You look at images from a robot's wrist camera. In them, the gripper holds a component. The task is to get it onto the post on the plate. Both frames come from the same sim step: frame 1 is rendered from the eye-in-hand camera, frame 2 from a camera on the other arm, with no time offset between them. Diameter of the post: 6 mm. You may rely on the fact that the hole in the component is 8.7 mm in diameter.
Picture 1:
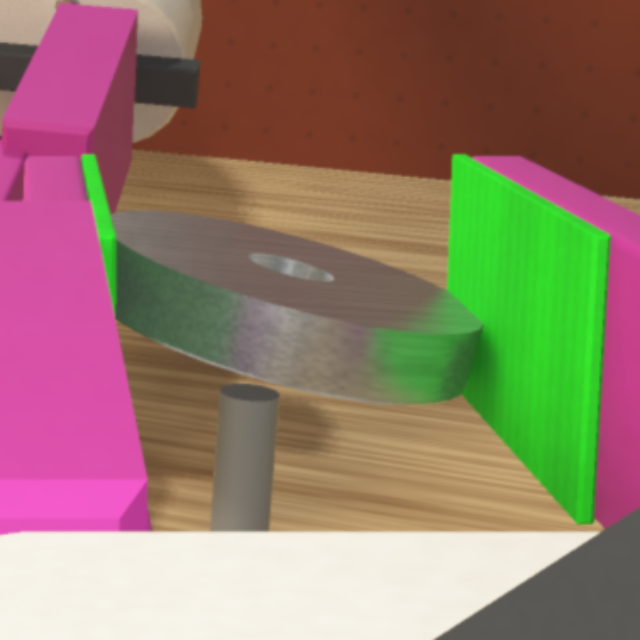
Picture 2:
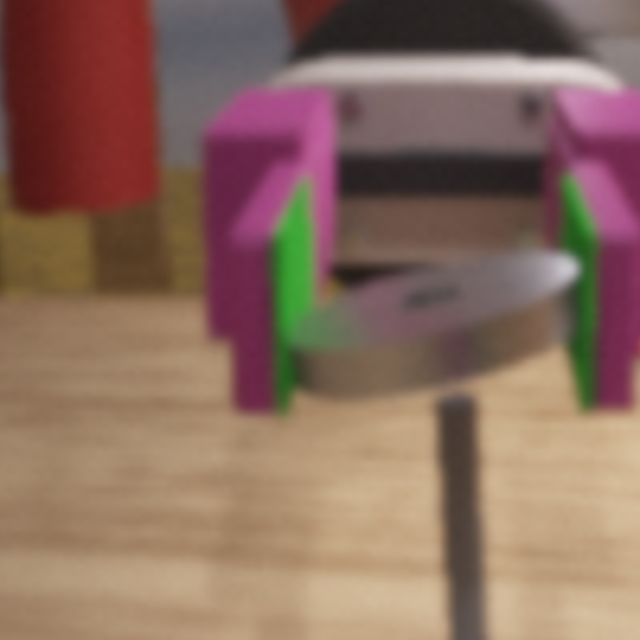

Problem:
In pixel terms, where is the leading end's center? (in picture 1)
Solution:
(273, 333)
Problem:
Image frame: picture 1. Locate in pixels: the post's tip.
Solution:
(249, 392)
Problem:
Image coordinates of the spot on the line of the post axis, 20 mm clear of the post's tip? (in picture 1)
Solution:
(264, 197)
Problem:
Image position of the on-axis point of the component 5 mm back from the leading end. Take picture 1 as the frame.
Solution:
(285, 285)
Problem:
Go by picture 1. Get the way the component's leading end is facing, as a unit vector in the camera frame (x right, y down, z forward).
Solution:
[-0.23, 0.96, 0.17]
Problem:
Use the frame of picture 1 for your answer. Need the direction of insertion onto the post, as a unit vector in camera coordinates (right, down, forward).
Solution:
[-0.05, 0.99, 0.16]
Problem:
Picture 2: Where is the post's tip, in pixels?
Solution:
(456, 398)
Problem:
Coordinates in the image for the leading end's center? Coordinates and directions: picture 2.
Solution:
(440, 349)
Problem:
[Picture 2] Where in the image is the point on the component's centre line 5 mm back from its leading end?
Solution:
(431, 312)
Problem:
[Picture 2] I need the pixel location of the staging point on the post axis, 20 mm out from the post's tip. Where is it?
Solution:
(449, 247)
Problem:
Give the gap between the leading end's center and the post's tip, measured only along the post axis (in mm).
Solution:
6.5 mm
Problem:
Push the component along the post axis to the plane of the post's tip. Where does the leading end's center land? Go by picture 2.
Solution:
(442, 397)
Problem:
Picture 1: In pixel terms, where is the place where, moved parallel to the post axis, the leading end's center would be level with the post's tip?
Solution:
(268, 396)
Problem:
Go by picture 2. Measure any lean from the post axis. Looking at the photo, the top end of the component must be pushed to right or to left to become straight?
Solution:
right
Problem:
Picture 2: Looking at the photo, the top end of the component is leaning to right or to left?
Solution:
left
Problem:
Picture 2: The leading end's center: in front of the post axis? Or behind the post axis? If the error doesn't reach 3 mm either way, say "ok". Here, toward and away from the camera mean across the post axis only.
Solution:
ok
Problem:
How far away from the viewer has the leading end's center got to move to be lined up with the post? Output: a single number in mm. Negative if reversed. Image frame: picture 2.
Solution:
-1.1
